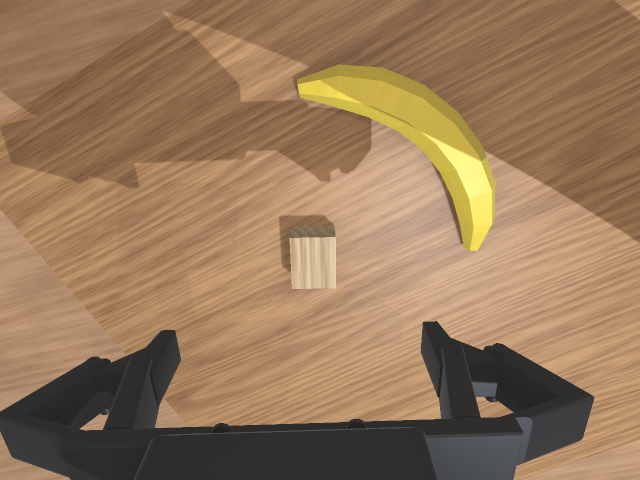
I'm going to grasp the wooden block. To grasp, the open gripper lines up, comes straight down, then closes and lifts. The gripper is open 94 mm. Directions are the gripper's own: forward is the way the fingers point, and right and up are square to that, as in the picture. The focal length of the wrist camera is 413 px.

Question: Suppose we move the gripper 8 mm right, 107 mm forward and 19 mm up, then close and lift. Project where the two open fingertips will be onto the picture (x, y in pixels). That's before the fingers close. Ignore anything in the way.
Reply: (240, 209) and (394, 204)

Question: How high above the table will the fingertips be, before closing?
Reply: 3 mm

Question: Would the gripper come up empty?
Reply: Yes

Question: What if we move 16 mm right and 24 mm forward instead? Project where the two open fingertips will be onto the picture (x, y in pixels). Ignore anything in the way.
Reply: (232, 309) and (445, 302)

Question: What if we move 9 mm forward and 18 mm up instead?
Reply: (178, 292) and (418, 284)

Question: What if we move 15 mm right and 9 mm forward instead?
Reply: (221, 329) and (451, 322)

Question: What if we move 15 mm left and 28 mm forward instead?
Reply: (163, 307) and (373, 300)

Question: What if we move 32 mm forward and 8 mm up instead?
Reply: (197, 285) and (405, 278)

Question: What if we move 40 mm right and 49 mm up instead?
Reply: (273, 224) and (549, 214)

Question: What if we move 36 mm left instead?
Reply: (84, 348) and (326, 340)

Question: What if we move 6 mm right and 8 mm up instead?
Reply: (190, 326) and (439, 318)
